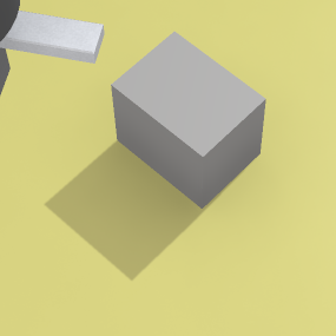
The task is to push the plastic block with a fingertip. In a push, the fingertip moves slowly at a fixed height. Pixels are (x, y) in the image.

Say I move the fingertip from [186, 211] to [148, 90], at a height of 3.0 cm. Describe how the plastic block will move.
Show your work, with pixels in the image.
In the image, it goes mostly up.
The center of mass is at [188, 120]. Projected to the push's height, it's at [188, 109].
The push's line passes left of the center of mass.
Pushing up, left of the center of mass, turns it clockwise.
Answer: It slides, and turns clockwise by about 20° (seen from above).
